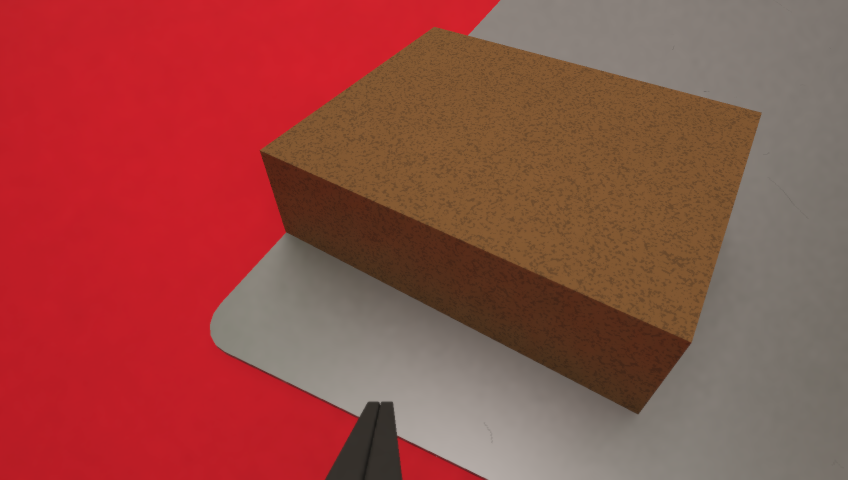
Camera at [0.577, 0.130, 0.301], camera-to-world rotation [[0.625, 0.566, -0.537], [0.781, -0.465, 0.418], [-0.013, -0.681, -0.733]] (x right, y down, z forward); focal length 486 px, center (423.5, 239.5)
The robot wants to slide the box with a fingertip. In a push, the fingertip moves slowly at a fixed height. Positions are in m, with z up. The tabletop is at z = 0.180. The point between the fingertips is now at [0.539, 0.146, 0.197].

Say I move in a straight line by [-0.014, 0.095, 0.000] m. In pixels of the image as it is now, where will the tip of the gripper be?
[605, 206]

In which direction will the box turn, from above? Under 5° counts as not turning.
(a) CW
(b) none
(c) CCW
c

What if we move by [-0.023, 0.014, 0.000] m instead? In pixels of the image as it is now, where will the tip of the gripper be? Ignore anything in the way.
[374, 326]

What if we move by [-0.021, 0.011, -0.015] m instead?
[374, 370]
